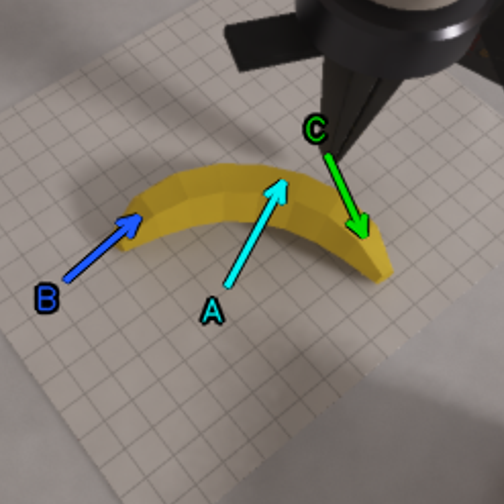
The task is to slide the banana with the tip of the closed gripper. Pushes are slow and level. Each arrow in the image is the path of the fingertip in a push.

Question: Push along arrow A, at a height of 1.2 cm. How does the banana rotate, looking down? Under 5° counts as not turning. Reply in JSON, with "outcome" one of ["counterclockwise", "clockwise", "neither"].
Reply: {"outcome": "counterclockwise"}
